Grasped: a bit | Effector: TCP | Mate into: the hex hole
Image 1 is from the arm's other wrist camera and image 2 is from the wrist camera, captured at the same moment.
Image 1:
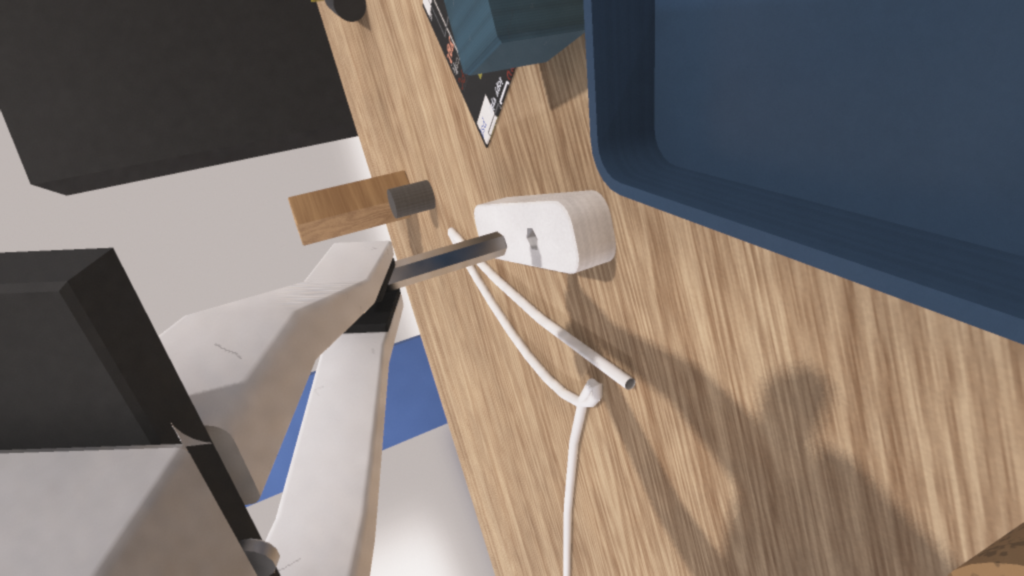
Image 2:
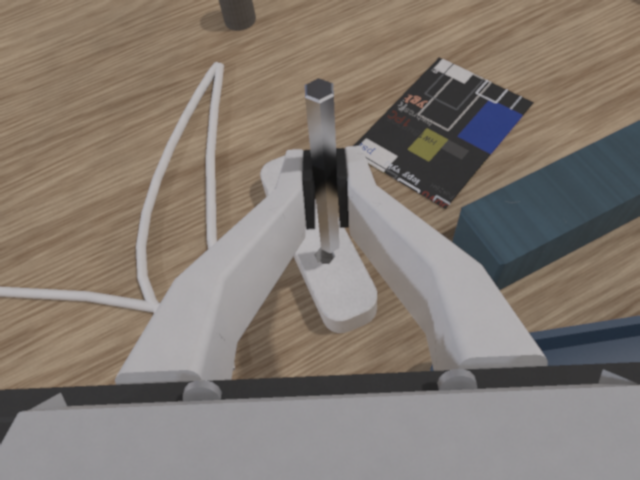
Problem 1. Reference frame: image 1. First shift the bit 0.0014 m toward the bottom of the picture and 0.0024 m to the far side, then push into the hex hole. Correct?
No. Tilt the bit's back end 3° to the far side, pivoting on its tip. Twist it 21° counterclockwise, as seen from its back end. Then make that move, and push it straight in.
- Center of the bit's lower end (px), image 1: [502, 242]
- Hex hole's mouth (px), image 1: [532, 238]
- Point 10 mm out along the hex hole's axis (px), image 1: [501, 248]
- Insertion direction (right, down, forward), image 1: [0.89, -0.30, 0.34]
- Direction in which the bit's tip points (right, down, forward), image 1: [0.87, -0.30, 0.40]
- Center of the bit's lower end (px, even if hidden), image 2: [330, 244]
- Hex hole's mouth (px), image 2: [324, 255]
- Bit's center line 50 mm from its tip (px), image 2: [323, 156]
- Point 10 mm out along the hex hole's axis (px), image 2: [322, 241]
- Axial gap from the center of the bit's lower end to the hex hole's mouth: 0.0103 m
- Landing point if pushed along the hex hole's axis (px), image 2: [331, 258]
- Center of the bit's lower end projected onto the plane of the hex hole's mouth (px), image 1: [533, 233]
